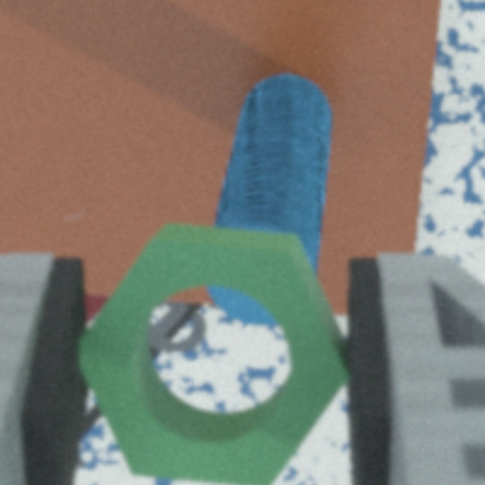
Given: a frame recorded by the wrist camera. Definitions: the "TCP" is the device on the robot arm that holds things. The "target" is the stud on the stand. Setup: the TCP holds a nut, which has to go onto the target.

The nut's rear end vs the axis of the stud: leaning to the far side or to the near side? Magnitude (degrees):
Near side, 17°
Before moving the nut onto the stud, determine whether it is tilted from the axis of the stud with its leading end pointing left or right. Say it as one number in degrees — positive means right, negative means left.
3
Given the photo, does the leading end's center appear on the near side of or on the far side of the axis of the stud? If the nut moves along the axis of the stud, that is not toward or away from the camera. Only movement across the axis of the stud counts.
Near side
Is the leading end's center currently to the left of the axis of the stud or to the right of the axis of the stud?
Left
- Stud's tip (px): [259, 278]
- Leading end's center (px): [222, 339]
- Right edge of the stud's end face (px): [314, 288]
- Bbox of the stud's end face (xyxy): [204, 227, 314, 327]
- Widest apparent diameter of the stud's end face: 111 px
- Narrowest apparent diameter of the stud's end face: 99 px
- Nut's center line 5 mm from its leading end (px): [215, 353]
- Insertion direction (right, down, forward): [0.06, -0.37, 0.93]
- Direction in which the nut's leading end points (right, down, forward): [0.07, -0.08, 0.99]
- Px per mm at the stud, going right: 11.6
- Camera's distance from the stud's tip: 14.9 cm
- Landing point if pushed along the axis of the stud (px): [251, 196]
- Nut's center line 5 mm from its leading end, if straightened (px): [215, 374]
